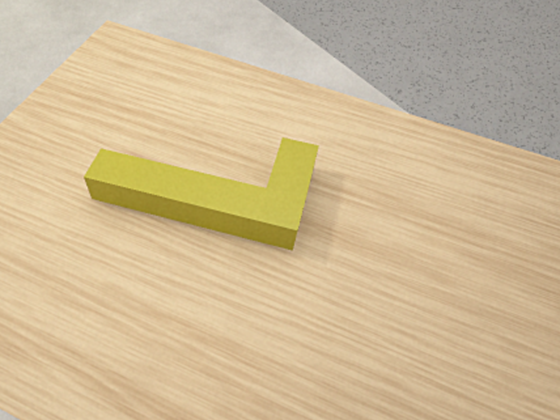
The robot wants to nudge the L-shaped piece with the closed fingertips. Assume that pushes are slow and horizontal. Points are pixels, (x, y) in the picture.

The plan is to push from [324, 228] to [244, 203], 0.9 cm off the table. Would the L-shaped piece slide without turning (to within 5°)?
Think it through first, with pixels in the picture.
In the picture, it goes mostly left.
The center of mass is at [219, 192].
The push's line passes through the center of mass.
Pushing left, through the center of mass, slides it with almost no turn.
Answer: Yes.
